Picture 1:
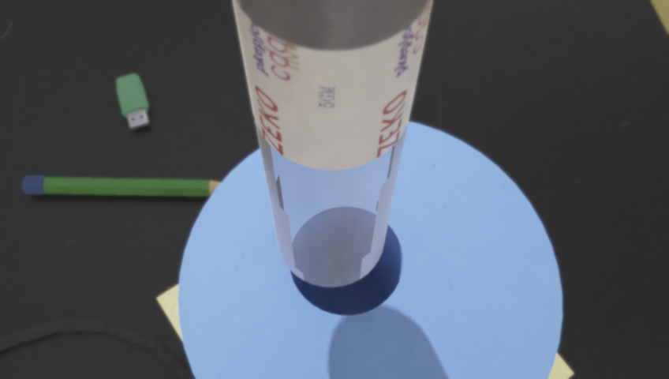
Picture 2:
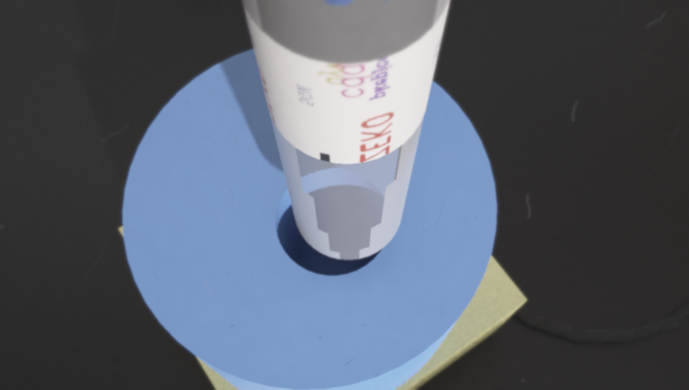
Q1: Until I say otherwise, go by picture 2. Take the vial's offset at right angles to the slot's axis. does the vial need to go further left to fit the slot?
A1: yes

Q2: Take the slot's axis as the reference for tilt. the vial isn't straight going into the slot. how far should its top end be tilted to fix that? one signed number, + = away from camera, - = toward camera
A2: +2°

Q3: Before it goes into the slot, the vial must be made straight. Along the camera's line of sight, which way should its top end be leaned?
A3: Away from the camera

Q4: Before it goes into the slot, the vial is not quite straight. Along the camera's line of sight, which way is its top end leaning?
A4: Toward the camera

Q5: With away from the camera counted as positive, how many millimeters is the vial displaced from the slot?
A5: -1.4 mm

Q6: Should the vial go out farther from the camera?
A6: Yes
